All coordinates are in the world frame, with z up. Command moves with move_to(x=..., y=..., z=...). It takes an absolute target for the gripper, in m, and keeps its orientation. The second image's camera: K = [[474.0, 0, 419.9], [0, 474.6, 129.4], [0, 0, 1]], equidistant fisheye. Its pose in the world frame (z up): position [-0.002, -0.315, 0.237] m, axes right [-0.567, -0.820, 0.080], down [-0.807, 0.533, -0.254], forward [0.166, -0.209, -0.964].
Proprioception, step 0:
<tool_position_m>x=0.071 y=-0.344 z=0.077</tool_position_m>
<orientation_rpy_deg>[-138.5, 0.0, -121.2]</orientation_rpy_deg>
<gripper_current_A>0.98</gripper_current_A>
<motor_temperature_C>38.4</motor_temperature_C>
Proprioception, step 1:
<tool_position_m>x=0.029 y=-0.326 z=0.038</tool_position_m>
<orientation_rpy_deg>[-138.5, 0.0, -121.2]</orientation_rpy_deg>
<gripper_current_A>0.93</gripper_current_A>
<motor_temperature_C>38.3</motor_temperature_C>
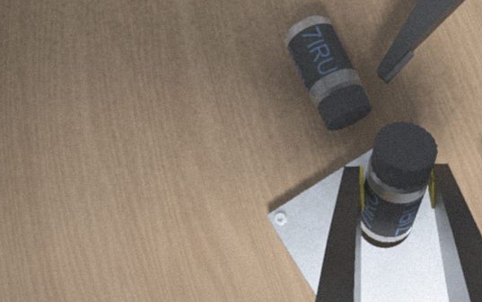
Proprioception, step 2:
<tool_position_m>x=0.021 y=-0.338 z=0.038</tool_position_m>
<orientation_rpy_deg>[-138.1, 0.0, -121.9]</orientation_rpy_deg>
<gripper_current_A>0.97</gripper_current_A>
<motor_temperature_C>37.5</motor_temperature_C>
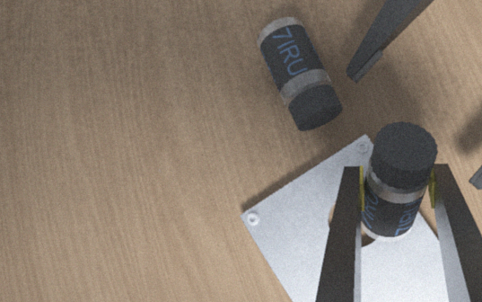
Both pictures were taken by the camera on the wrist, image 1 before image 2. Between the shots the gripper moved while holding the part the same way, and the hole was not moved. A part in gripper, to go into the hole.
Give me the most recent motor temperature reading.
37.5 C

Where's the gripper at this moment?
x=0.021 y=-0.338 z=0.038

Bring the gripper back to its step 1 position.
move_to(x=0.029, y=-0.326, z=0.038)
